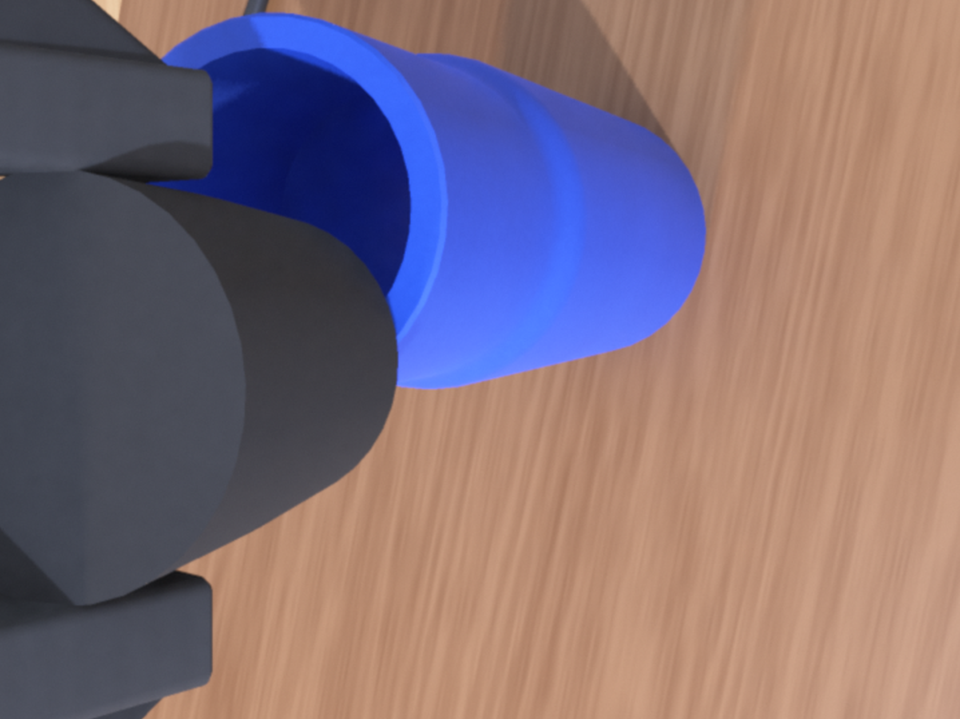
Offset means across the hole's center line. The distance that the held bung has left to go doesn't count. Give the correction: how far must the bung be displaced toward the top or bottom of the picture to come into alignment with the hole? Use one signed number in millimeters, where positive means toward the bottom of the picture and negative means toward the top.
-13 mm
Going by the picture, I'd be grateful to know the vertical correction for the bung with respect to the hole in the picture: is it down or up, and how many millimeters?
Up, 13 mm
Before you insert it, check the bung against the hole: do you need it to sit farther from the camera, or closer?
Farther
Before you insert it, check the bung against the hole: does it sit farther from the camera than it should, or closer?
Closer
